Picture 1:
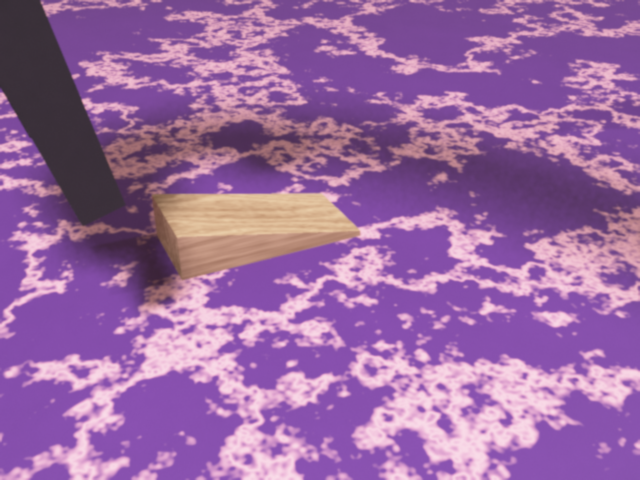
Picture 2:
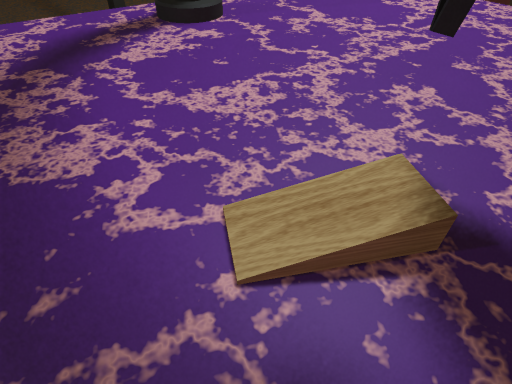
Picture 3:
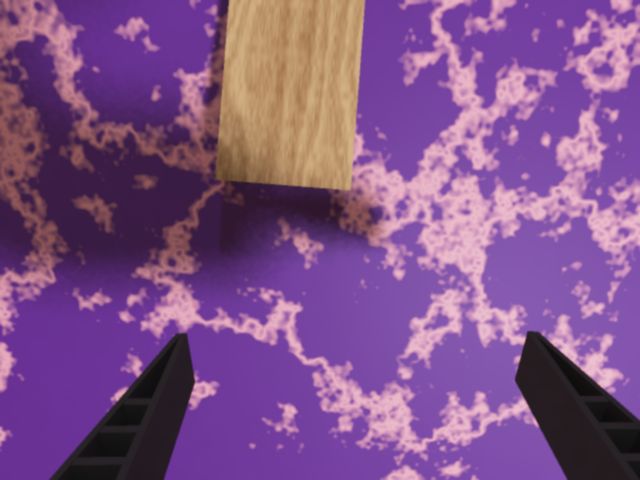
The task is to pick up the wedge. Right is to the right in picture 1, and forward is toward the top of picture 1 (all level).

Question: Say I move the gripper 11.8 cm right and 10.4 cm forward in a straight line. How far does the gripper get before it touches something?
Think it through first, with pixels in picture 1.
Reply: Path of the gripper's tip: [71, 166] to [355, 82]
Height above the table: 6.8 cm to 6.8 cm
Nothing is in the way.
Answer: All the way
